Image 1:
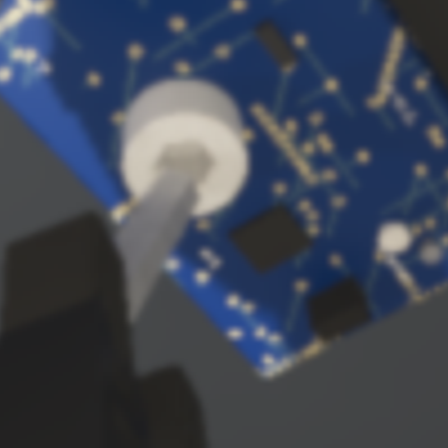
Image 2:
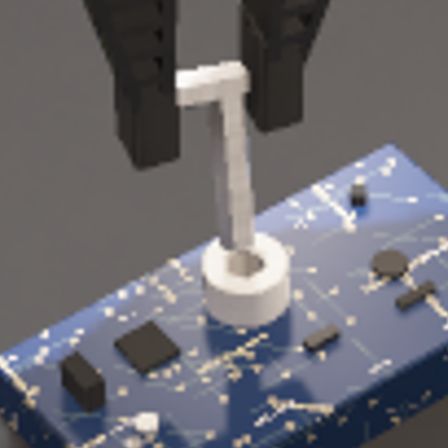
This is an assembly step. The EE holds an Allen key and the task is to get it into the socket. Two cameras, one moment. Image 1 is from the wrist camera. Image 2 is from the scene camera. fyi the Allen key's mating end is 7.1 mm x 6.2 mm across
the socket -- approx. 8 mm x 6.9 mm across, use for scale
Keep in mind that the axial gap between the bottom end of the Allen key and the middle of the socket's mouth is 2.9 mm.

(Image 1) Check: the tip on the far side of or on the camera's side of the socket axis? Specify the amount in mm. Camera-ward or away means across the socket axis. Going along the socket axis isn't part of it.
far side, 1.1 mm
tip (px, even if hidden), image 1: (177, 188)
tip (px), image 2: (237, 246)
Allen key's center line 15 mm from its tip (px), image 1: (136, 257)
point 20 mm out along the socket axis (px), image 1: (191, 262)
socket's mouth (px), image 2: (244, 261)

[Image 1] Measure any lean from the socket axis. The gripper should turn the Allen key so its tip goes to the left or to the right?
So the tip goes to the left.
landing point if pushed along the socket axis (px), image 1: (176, 175)
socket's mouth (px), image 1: (185, 168)
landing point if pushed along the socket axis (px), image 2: (238, 257)

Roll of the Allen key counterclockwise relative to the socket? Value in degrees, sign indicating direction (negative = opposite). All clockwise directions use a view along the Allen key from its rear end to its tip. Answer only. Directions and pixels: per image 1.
-13.7

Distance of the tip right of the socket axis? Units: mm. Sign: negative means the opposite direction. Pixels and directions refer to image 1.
-1.3

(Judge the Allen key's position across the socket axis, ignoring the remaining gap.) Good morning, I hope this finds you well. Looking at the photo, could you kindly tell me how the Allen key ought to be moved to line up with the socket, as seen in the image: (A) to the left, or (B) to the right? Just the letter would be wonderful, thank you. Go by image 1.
B

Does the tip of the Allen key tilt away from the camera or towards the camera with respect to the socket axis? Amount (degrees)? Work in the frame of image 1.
towards, 1.0 degrees
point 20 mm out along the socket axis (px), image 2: (240, 186)
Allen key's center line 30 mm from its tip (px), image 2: (225, 99)

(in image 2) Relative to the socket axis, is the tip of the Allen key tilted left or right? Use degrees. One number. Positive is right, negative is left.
1.2

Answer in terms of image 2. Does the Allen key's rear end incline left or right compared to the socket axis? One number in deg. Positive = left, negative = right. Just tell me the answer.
1.2

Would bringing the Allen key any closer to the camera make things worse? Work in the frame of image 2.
No

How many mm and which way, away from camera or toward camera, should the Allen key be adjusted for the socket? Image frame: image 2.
1.3 mm toward the camera.

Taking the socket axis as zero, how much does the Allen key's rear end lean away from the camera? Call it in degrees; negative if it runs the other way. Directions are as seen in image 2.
21.3

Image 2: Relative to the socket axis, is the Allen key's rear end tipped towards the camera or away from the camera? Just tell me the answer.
away
